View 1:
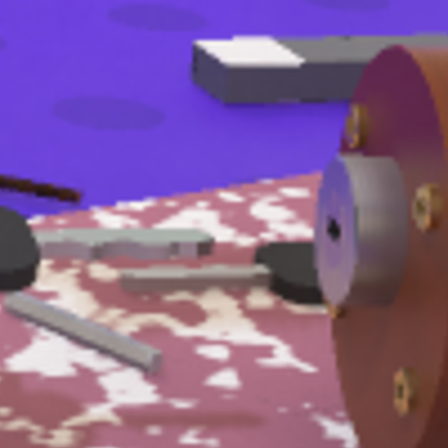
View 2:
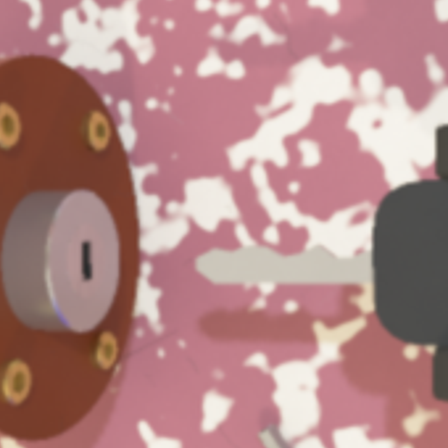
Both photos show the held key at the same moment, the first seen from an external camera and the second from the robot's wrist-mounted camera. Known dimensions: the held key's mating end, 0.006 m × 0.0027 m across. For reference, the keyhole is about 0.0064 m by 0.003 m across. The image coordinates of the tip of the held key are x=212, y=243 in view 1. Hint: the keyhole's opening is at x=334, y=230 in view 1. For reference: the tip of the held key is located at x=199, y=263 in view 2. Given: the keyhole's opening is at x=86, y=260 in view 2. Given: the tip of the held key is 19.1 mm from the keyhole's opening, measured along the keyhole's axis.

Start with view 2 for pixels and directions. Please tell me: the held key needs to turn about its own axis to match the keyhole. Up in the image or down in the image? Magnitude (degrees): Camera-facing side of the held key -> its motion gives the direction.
Unclear from this view: somewhere between 16° up and 13° down. A closer look or another angle would help.
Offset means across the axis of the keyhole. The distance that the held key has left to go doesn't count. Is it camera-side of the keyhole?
No.
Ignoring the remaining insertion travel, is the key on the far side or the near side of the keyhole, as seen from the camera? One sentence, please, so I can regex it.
It is on the far side.
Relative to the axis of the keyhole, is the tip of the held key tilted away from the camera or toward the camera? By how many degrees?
2° toward
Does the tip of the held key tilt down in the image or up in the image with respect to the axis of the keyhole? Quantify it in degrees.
1° down
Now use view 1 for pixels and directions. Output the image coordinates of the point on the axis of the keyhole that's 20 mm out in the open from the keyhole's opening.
x=209, y=227
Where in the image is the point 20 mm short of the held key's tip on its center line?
x=84, y=245
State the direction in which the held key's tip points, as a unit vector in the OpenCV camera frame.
[0.95, 0.04, 0.29]
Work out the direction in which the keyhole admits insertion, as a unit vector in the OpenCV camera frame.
[0.96, 0.07, 0.29]
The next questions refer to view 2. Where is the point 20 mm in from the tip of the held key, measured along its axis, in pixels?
x=322, y=263
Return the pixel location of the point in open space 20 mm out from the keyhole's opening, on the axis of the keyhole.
x=198, y=262
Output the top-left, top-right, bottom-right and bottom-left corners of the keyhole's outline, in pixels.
x=80, y=241, x=90, y=240, x=91, y=279, x=82, y=281
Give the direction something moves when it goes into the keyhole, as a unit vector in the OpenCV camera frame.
[-0.92, -0.01, 0.39]
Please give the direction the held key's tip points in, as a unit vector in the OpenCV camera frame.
[-0.93, 0.01, 0.36]
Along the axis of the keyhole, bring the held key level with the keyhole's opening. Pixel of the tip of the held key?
x=94, y=262
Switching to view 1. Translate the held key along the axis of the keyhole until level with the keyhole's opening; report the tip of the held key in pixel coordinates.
x=331, y=245
